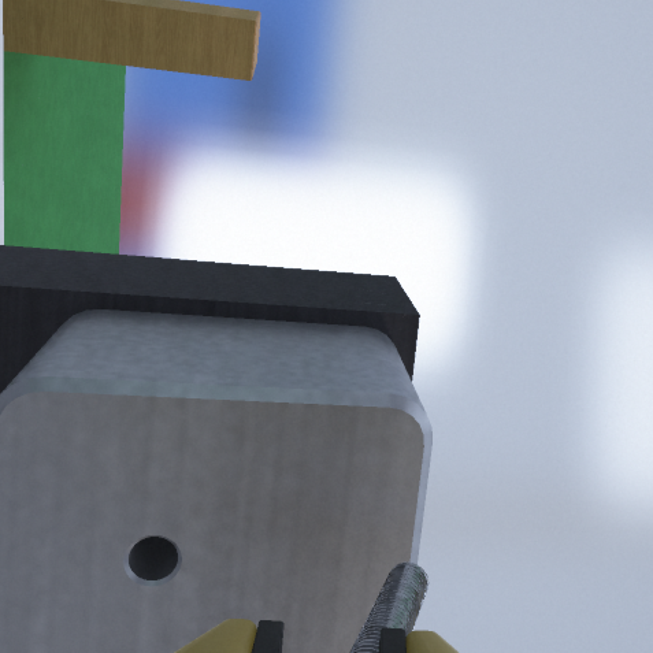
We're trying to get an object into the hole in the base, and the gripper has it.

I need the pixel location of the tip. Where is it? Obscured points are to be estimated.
(408, 581)
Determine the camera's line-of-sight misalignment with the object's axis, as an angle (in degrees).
24
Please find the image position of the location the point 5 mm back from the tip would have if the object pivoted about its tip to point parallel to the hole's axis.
(417, 614)
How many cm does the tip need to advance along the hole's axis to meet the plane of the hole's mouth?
1.0 cm
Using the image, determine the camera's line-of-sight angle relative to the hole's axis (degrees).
31
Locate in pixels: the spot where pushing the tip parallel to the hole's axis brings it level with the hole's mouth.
(393, 526)
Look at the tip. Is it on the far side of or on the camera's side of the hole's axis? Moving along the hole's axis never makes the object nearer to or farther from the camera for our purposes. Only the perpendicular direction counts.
camera's side
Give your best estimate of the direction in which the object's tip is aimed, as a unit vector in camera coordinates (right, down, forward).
[0.14, -0.01, 0.99]
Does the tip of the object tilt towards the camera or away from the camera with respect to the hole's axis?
away
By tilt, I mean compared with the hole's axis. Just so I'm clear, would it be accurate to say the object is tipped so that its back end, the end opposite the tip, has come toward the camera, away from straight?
Yes
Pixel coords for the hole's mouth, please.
(152, 560)
